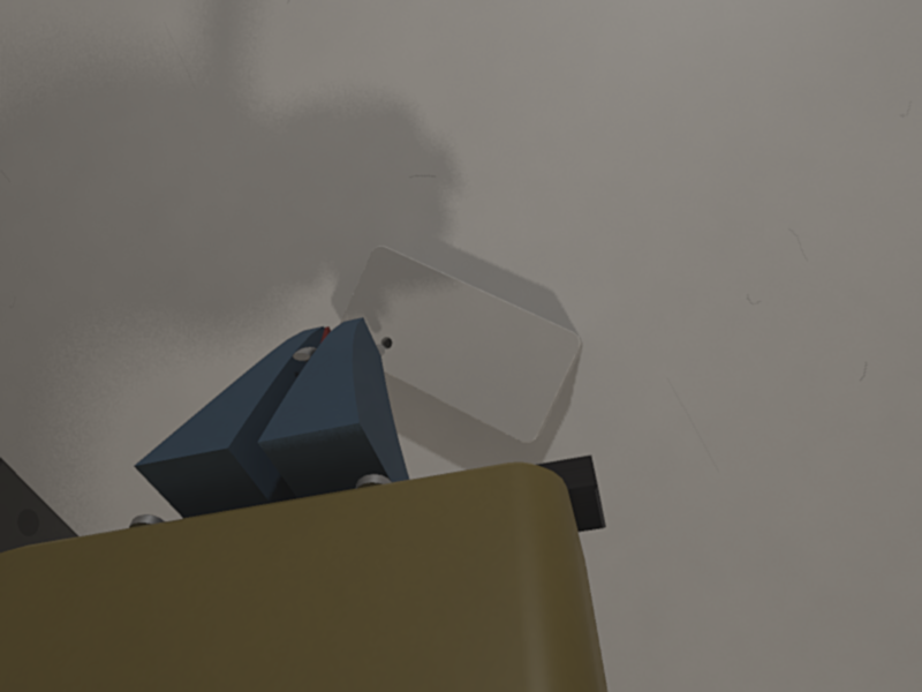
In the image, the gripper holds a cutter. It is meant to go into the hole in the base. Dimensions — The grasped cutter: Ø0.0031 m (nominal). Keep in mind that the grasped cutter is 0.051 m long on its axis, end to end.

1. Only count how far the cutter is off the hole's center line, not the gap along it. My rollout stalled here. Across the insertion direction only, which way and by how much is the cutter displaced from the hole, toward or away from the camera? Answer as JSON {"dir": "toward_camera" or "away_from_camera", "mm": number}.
{"dir": "toward_camera", "mm": 1}

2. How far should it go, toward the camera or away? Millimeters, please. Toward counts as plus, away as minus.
-1 mm

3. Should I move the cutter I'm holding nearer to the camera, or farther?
I should move it farther.

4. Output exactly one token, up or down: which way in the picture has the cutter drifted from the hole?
down

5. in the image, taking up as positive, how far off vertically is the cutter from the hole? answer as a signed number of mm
-2 mm

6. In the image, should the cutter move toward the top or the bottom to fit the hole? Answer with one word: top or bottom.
top

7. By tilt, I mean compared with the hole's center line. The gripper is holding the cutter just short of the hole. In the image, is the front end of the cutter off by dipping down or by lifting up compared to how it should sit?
up

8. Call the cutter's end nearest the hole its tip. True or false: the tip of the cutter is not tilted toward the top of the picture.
False

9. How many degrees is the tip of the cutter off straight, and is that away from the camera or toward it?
6°, away from the camera

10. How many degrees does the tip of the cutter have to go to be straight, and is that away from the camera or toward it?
6°, toward the camera

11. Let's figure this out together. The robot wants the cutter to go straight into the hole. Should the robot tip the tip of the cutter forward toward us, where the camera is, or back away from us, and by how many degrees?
Forward toward us, 6 degrees.
